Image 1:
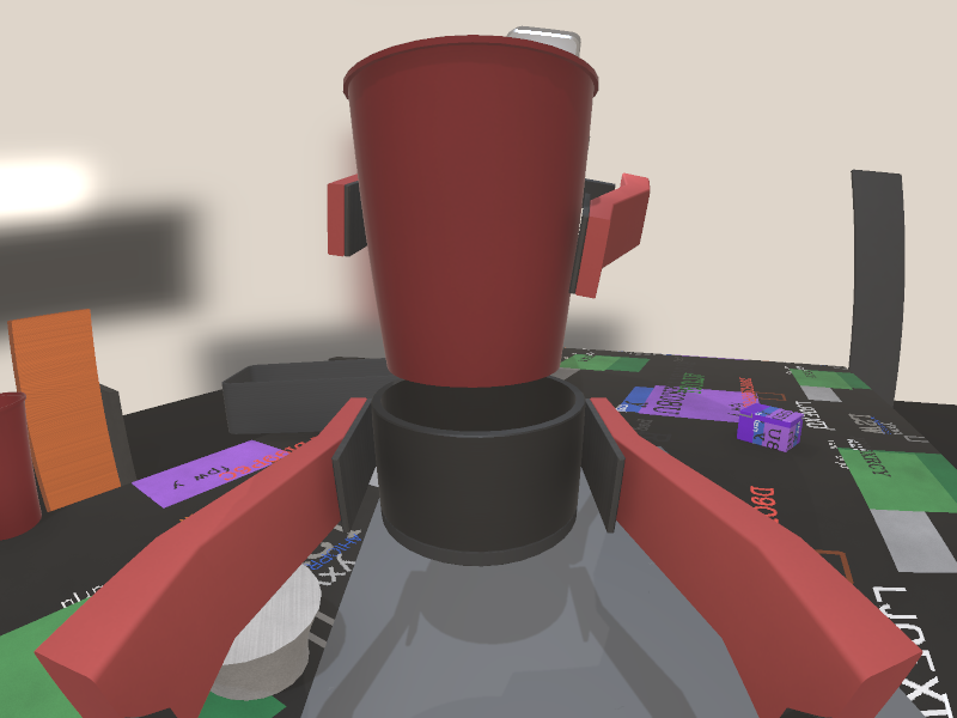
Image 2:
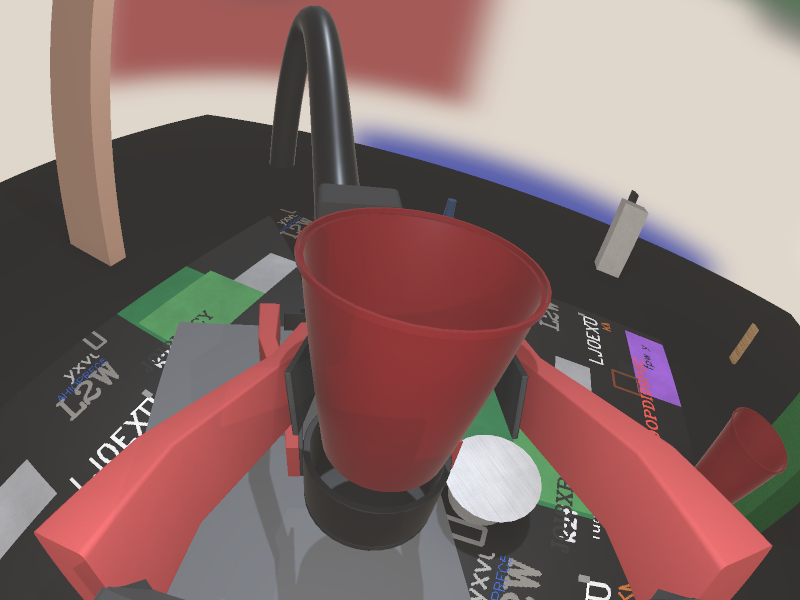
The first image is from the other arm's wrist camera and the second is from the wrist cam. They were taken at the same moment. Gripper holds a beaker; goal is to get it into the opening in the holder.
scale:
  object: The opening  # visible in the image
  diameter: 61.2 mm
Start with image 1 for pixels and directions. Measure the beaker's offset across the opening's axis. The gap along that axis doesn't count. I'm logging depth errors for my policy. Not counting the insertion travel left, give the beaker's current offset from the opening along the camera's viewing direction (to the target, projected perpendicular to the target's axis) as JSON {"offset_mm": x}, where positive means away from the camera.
{"offset_mm": 2.2}
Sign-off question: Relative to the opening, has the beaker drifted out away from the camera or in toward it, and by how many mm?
Out away from the camera, 2.2 mm
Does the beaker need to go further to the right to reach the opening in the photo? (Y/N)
Y
